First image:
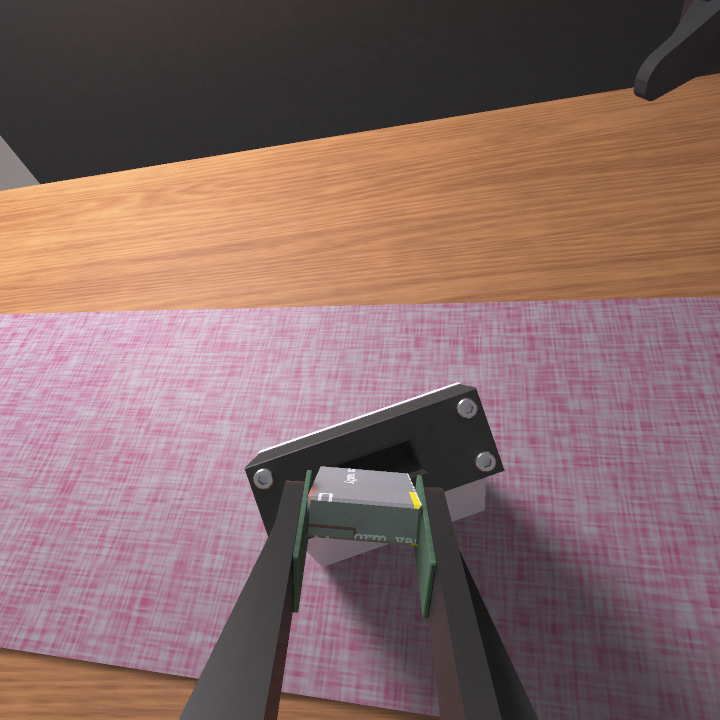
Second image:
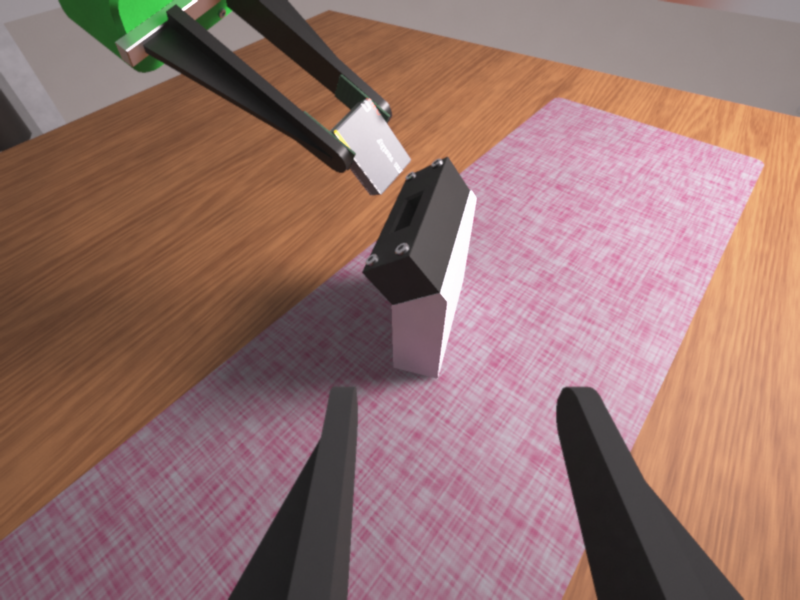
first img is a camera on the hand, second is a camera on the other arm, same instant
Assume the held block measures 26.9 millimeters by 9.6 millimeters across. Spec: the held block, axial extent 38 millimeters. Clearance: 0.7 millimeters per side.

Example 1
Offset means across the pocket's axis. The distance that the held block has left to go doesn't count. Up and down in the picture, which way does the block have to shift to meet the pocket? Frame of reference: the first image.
Up
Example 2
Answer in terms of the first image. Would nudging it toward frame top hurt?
No
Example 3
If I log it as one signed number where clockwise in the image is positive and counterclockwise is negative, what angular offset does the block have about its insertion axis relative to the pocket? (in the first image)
24°
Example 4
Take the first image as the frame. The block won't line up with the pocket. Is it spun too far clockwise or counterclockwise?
It's spun 24° too far clockwise.
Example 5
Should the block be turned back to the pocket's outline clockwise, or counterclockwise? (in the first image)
counterclockwise
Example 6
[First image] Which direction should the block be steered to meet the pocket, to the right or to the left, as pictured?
It should be steered to the right.
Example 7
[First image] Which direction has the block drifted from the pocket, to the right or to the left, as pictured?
It has drifted to the left.
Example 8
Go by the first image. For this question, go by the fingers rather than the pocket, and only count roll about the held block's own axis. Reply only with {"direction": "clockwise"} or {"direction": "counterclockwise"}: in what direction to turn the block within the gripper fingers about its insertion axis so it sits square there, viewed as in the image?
{"direction": "counterclockwise"}
